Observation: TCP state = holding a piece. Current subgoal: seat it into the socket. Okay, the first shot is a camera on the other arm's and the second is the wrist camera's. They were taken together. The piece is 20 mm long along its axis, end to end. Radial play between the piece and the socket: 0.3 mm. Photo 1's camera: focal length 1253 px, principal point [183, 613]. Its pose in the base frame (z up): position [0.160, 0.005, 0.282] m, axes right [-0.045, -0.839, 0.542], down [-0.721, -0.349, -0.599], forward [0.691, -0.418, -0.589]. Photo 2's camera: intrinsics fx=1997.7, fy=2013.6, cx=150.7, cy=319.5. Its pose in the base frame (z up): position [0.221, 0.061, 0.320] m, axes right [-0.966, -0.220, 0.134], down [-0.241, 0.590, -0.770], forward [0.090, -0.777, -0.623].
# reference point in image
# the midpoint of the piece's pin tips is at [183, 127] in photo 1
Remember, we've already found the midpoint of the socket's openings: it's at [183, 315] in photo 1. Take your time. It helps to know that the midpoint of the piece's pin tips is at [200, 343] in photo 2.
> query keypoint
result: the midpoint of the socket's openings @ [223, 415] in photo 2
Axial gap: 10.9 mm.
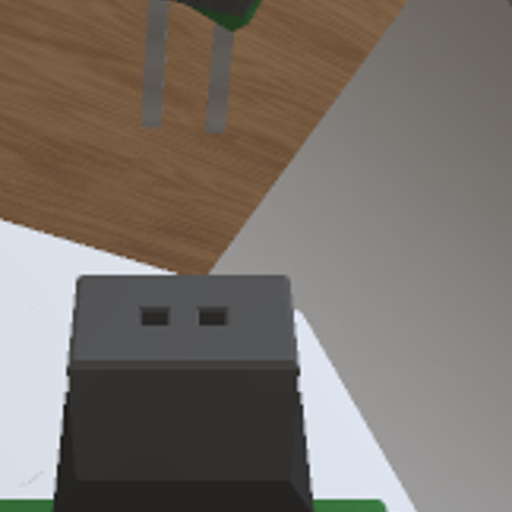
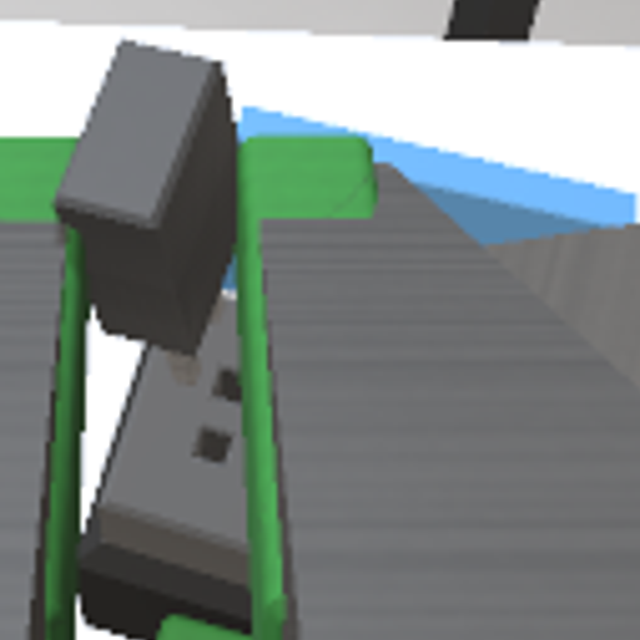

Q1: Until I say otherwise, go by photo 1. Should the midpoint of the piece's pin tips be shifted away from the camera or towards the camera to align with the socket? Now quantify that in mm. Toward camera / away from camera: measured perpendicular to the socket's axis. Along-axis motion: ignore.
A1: 1.5 mm towards
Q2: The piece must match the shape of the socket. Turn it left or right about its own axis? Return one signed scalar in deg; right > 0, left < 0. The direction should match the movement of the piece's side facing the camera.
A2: 1.9
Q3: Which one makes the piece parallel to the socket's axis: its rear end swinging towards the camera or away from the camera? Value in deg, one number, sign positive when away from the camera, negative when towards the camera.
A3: -9.9
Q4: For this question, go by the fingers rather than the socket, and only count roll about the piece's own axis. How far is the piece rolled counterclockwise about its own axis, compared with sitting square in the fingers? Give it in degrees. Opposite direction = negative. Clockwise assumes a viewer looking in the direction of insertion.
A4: -19.9
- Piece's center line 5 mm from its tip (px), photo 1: [190, 28]
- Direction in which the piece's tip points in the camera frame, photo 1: [-0.07, 0.80, 0.59]
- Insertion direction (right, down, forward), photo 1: [0.00, 0.69, 0.72]
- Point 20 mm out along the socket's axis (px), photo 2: [235, 289]
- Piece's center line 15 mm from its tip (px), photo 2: [155, 191]
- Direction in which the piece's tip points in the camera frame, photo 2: [0.15, 0.44, 0.89]
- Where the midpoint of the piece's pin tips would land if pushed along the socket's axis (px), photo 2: [196, 407]
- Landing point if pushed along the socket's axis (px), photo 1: [183, 301]
